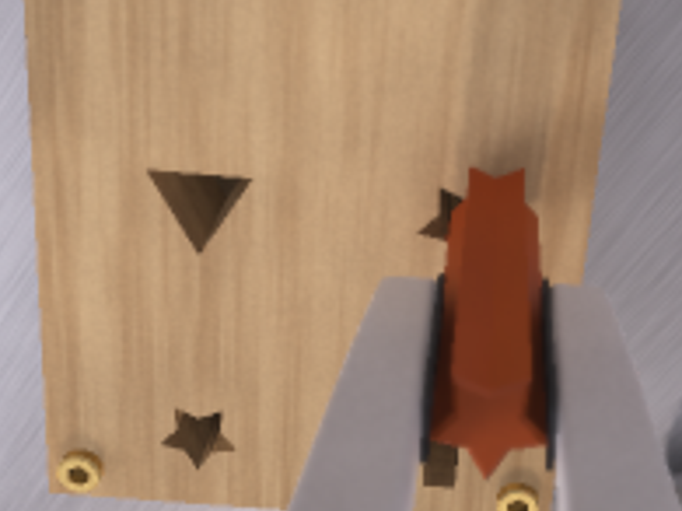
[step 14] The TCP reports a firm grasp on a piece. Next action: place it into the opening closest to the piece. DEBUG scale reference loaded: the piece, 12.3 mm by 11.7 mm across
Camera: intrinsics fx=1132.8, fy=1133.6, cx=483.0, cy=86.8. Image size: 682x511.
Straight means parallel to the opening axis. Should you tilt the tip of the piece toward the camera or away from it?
toward

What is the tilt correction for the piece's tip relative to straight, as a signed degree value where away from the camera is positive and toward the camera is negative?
-3.6°

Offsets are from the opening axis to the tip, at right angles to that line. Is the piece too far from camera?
No

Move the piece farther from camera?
Yes

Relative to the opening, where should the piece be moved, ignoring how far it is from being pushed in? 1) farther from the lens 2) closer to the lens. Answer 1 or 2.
1

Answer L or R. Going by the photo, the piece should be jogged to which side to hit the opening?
L
